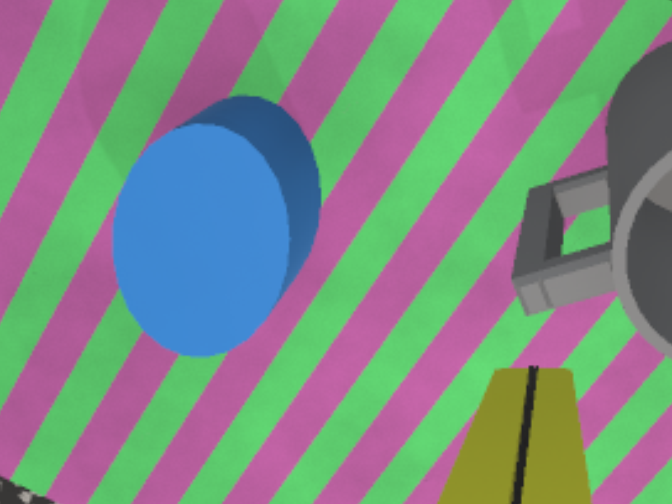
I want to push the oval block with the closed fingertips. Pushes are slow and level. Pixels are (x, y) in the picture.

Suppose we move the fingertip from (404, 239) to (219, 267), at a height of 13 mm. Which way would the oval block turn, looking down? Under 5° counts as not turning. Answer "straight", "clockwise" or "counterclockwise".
clockwise
